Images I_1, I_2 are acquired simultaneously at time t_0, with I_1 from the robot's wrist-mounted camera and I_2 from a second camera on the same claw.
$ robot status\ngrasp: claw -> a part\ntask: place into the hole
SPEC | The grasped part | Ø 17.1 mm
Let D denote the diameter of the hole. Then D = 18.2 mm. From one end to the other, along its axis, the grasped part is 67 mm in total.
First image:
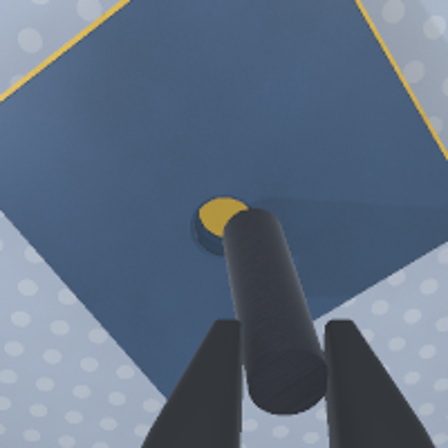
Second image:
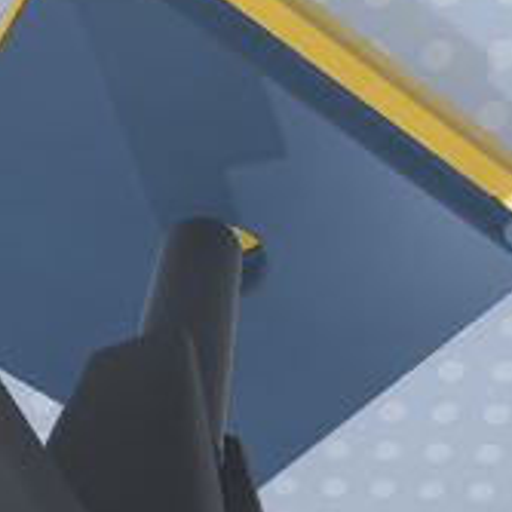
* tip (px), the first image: (252, 235)
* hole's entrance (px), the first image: (225, 229)
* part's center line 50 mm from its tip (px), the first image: (277, 336)
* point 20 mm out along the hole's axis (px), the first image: (221, 254)
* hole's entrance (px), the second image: (222, 263)
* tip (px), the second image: (201, 254)
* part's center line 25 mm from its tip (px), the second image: (189, 316)
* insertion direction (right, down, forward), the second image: [0.19, -0.66, 0.73]
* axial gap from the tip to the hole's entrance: 7.7 mm
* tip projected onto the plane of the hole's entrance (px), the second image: (206, 233)
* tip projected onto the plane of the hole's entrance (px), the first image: (252, 226)

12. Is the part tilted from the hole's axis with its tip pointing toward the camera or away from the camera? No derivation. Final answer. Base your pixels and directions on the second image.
away

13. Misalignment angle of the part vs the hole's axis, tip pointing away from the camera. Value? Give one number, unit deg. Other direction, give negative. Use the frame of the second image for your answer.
9

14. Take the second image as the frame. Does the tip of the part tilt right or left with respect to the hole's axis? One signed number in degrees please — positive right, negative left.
-2

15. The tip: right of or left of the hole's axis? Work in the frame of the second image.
left

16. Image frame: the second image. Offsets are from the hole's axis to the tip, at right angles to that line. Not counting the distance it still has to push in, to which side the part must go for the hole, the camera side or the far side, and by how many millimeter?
To the far side, 6.6 mm.

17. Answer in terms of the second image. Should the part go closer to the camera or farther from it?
Farther
